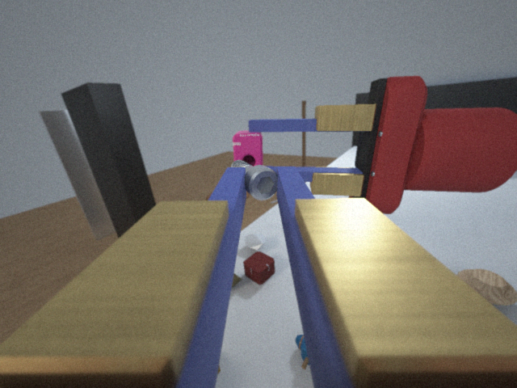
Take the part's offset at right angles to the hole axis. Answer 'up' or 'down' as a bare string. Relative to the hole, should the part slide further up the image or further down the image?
down
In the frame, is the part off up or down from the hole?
up
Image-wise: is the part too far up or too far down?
Too far up
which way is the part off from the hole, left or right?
left
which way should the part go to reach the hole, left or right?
right
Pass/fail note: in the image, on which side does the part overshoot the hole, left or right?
Left
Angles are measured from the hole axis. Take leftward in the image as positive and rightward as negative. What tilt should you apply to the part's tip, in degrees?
-25°
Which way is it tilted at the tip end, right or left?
left
